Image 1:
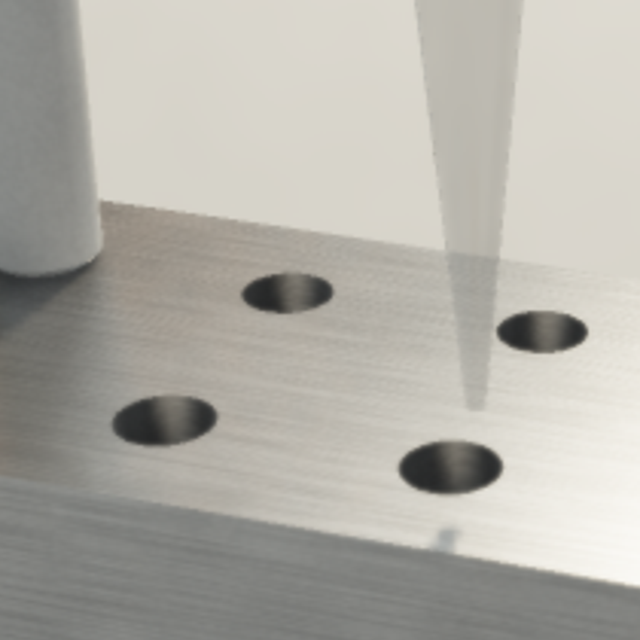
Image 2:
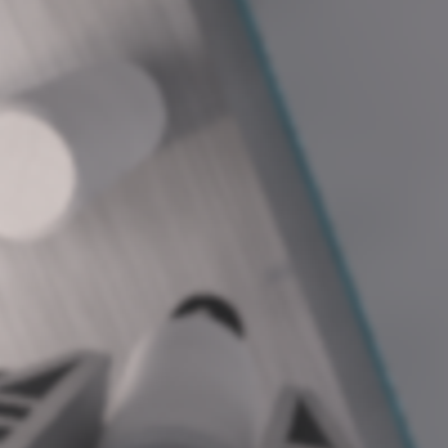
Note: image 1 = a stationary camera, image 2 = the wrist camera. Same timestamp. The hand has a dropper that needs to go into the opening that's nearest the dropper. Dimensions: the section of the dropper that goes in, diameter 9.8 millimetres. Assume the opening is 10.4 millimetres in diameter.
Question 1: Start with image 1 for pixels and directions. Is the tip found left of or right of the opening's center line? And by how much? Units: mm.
Right, 2 mm
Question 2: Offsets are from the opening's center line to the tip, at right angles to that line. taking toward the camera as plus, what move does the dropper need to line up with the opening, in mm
-3 mm
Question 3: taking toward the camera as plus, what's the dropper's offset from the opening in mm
+3 mm
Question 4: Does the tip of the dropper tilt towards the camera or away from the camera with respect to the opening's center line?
Away
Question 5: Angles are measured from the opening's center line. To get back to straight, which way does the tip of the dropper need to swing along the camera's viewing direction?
Toward the camera
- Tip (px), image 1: [475, 405]
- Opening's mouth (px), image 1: [451, 467]
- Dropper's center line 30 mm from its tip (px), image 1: [471, 129]
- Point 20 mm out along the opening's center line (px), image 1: [449, 285]
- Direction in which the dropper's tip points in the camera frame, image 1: [-0.07, 0.83, 0.55]
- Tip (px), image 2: [202, 317]
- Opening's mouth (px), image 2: [205, 331]
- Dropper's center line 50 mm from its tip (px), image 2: [191, 384]
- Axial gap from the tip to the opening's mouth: 9 mm
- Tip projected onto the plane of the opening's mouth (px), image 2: [209, 303]
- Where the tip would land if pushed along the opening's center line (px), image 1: [475, 482]
